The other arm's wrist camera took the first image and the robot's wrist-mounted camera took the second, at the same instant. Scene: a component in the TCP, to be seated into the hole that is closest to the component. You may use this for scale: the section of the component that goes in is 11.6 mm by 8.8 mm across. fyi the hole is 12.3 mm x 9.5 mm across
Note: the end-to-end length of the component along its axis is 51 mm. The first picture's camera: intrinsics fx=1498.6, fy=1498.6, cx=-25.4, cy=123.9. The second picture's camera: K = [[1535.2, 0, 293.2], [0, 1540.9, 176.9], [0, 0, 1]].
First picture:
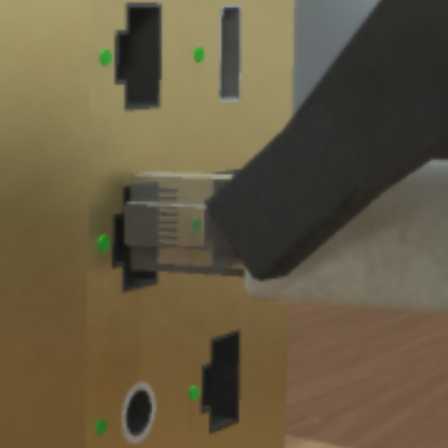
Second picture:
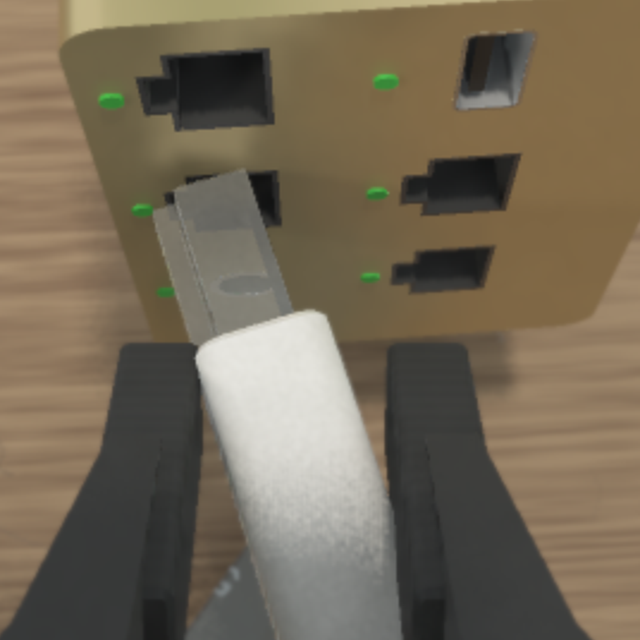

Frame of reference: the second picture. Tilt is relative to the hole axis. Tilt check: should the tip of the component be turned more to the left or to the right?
right
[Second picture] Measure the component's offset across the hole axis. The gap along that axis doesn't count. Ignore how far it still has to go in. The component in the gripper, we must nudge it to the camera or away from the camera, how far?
Away from the camera, 2.3 mm.
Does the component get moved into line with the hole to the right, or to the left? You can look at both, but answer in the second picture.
right
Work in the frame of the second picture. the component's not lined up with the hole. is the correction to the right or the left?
to the right
